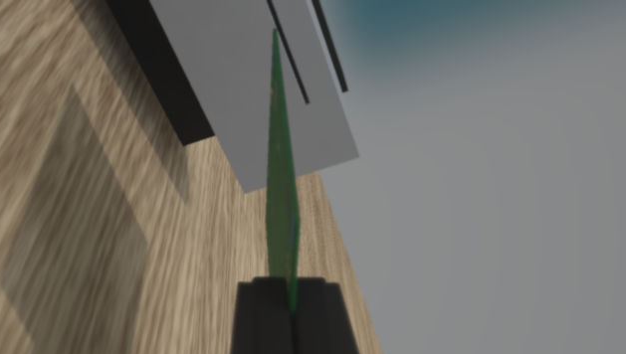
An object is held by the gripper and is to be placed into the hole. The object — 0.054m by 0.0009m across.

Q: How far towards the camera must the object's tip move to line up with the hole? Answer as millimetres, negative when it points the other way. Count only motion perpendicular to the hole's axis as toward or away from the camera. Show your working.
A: Tip at (270, 130), hole at (281, 34)
Gap along the axis ≈ 46.5 mm
Pushed straight in, it lands at (254, 32)
Its miss has a component of 7.7 px nearer to the camera
Scale that way ≈ 2.94 px/mm
Offset = 7.7 / 2.94 = 2.6 mm
So: -2.6
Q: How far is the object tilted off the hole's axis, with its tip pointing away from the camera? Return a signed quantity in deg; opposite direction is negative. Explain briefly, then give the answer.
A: If it were straight, the object would be seen about 38° from end-on
It's seen about 27° from end-on
Its rear end leans 38 - 27 = 11° nearer to the camera, so its tip points further from the camera
So: 11
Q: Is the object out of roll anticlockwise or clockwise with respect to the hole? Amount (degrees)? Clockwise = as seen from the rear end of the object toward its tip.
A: 21 degrees clockwise
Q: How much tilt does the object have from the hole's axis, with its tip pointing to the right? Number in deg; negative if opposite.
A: 2
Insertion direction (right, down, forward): [-0.06, -0.70, 0.71]
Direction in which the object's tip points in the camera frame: [0.01, -0.55, 0.83]
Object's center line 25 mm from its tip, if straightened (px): (281, 195)
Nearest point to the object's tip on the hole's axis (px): (301, 132)
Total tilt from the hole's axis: 12 degrees
